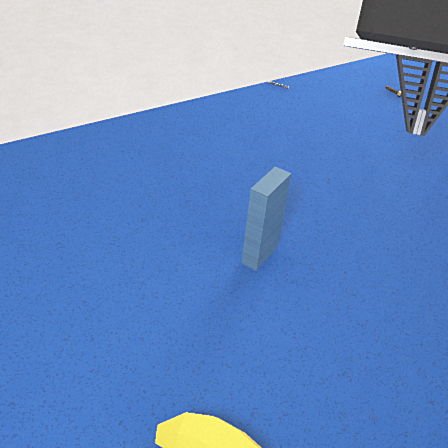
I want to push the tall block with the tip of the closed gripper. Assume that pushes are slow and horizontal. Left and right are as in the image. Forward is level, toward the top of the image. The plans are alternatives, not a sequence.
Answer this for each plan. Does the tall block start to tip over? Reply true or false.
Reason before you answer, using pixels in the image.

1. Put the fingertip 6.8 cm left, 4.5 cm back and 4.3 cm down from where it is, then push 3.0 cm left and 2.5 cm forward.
Center of mass: (265, 219)
Path: (314, 217) to (267, 192)
The push is 6.0 cm up, and the edge of the base is 0.7 cm past the center of mass.
Tipping takes table friction over about 0.1, and most tables have more.
Answer: true

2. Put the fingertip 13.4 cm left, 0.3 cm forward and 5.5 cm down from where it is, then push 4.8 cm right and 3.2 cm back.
Center of mass: (265, 219)
Path: (216, 183) to (283, 214)
The push is 4.8 cm up, and the edge of the base is 0.7 cm past the center of mass.
Tipping takes table friction over about 0.1, and most tables have more.
Answer: true

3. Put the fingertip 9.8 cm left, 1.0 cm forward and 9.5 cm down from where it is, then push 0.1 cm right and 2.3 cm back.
Center of mass: (265, 219)
Path: (257, 220) to (259, 240)
The push is 0.8 cm up, and the edge of the base is 0.8 cm past the center of mass.
Tipping takes table friction over about 1.0, and most tables have less.
Answer: false
